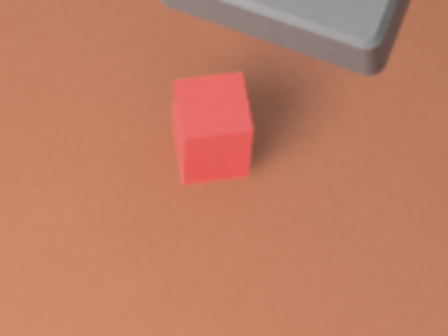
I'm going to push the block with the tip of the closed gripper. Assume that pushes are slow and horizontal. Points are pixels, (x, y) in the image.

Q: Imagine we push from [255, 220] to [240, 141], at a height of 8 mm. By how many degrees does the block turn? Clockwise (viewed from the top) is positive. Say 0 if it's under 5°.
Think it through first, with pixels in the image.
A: In the image, it goes mostly up.
The center of mass is at [211, 129]. Projected to the push's height, it's at [211, 140].
The push's line passes right of the center of mass.
Pushing up, right of the center of mass, turns it counterclockwise.
Answer: -38
